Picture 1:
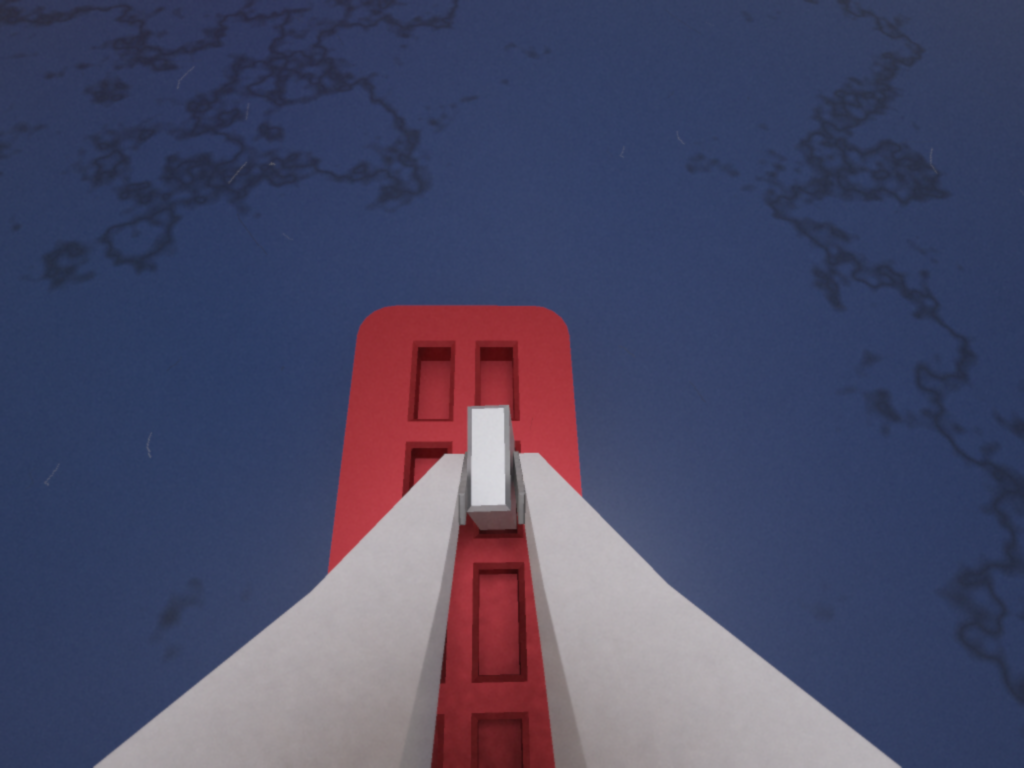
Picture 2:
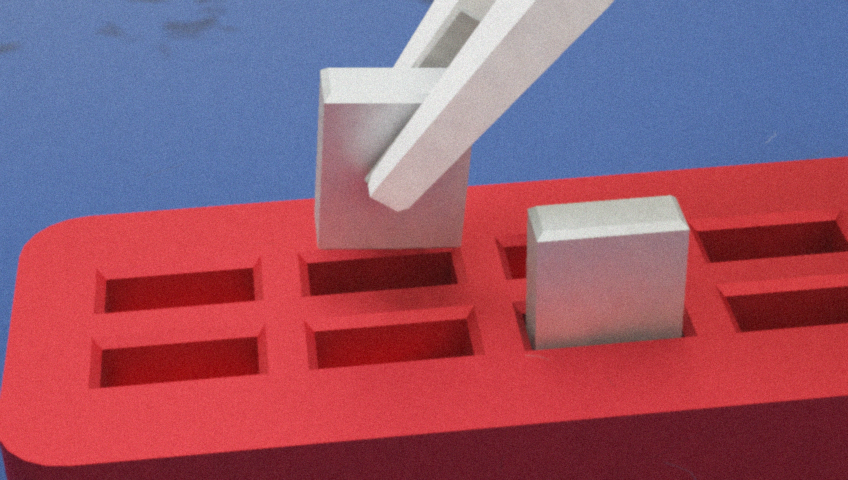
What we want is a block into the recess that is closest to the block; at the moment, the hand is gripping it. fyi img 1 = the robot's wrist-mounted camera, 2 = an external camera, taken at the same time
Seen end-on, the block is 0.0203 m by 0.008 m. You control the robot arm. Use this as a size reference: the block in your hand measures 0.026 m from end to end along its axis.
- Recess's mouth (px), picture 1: (497, 487)
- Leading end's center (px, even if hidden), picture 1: (498, 484)
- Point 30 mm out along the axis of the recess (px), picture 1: (499, 442)
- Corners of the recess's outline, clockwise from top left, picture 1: (479, 445), (515, 445), (517, 532), (478, 532)
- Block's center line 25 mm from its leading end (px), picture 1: (488, 457)
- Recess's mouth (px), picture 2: (381, 267)
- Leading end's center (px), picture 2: (386, 235)
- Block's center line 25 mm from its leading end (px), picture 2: (397, 88)
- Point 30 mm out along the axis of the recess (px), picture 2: (374, 84)
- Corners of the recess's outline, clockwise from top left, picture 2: (306, 255), (450, 244), (458, 278), (310, 291)
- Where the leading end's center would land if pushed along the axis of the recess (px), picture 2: (388, 266)
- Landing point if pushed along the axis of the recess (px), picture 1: (498, 491)
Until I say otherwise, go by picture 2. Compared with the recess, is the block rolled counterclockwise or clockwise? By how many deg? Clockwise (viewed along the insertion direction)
0.0 deg
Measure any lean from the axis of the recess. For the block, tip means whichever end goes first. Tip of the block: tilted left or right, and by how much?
Left by 5.1°
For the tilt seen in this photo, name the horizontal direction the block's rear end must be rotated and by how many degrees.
Left, 5.1°
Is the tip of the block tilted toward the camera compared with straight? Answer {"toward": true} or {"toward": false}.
{"toward": false}
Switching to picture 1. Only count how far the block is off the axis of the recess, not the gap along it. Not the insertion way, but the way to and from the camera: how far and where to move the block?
0.9 mm farther from the camera
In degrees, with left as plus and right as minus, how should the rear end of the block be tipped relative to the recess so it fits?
-4.5°
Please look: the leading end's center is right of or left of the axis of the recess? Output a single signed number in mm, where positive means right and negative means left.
0.1
